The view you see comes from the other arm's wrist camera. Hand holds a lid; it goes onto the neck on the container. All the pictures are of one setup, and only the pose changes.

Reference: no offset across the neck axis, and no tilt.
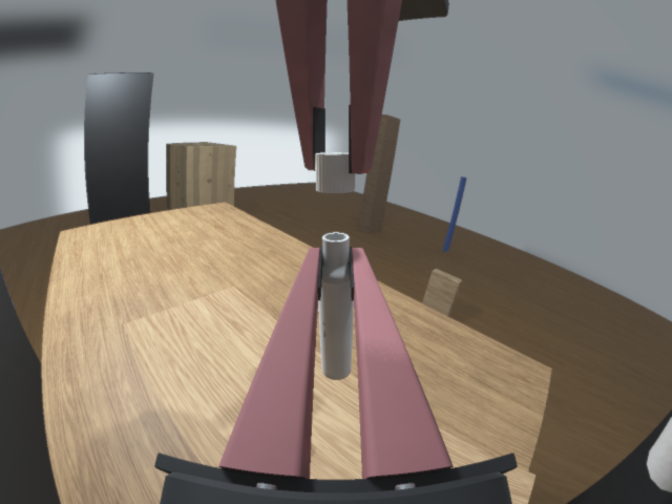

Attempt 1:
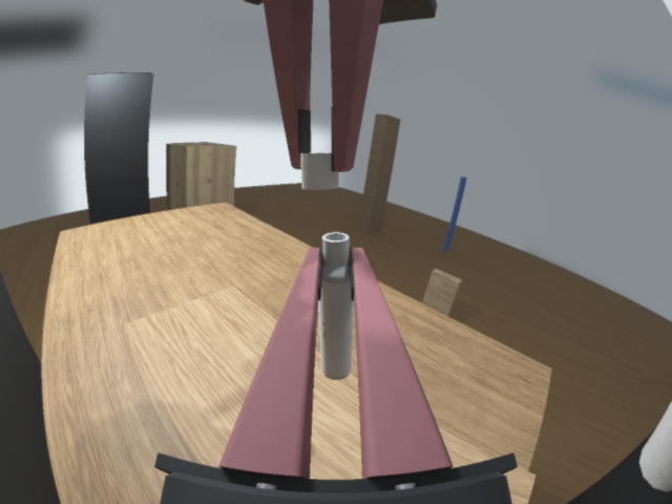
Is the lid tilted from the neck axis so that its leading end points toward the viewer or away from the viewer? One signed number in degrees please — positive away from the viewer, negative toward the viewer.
-3
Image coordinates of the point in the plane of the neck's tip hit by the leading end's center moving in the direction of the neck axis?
(321, 232)
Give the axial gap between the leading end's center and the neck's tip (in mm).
26.2

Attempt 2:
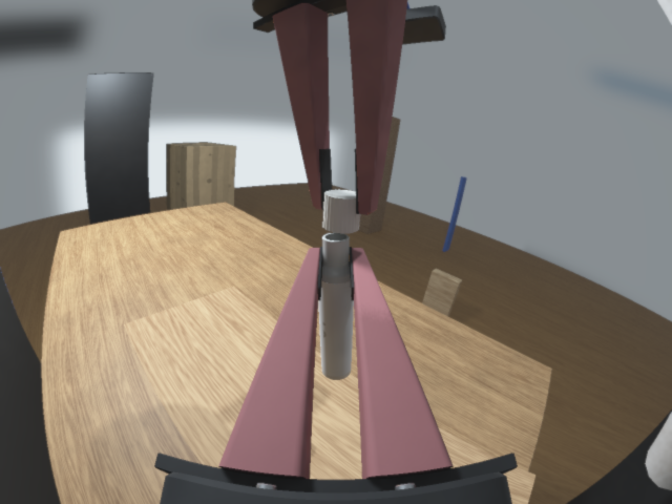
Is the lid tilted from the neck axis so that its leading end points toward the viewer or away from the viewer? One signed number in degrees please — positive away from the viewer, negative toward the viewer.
2
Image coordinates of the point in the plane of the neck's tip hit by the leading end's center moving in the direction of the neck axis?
(341, 234)
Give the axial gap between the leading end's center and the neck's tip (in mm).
4.2

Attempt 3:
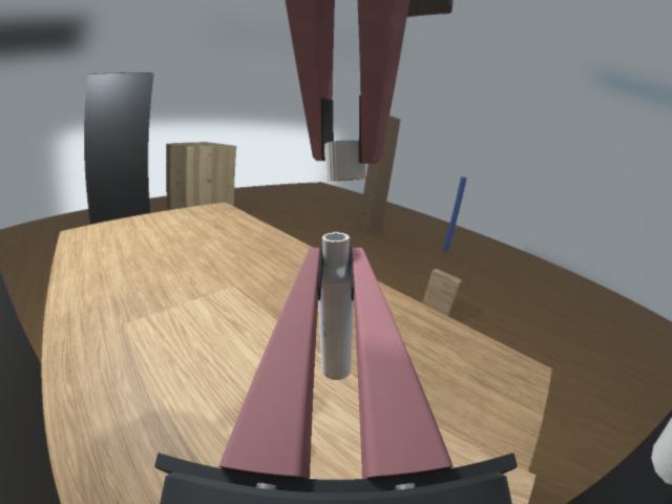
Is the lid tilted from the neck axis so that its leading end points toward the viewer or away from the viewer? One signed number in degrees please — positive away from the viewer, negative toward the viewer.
-12
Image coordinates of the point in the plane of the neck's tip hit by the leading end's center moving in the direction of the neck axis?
(345, 237)
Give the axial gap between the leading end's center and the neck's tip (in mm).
31.4

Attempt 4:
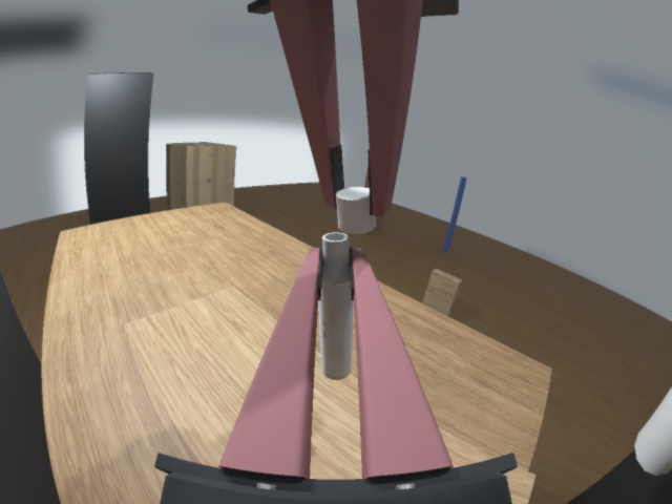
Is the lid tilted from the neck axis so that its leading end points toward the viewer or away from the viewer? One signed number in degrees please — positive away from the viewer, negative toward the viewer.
8
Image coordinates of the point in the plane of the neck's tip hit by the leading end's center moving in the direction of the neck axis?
(356, 235)
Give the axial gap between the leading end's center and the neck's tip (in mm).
5.6

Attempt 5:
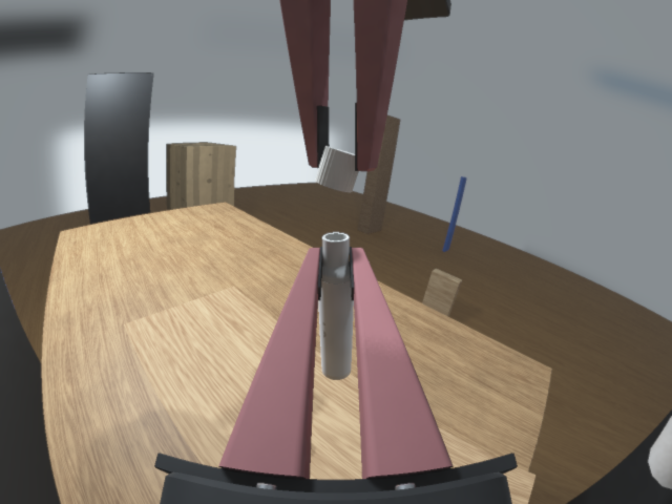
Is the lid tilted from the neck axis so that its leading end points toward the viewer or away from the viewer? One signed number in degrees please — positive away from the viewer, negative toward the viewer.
0
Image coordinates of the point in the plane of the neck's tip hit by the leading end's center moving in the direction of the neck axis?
(334, 235)
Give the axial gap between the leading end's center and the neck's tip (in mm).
27.8

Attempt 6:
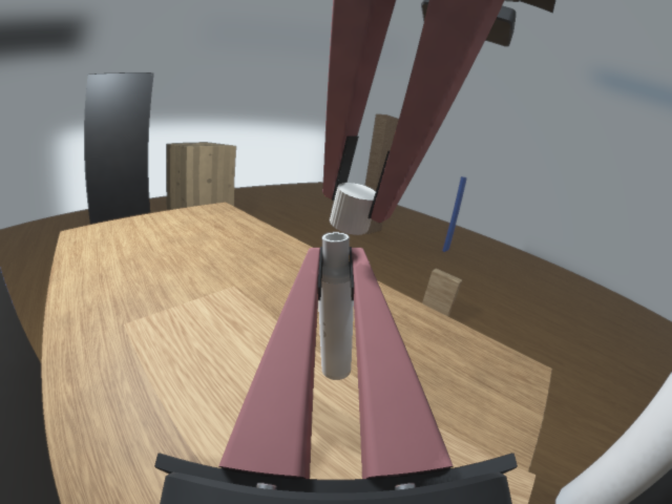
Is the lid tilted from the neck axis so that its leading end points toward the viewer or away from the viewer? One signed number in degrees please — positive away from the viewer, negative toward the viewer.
10
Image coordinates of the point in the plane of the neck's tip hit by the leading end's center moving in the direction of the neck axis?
(348, 241)
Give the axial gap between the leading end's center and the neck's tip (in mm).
9.5

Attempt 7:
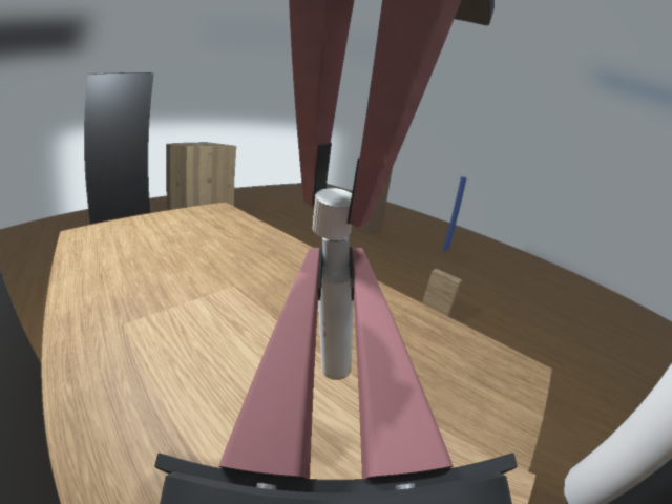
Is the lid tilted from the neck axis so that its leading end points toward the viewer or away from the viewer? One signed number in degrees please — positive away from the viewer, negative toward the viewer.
14
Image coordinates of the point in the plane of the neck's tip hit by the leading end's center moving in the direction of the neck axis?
(331, 239)
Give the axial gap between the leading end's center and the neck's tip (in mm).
6.0
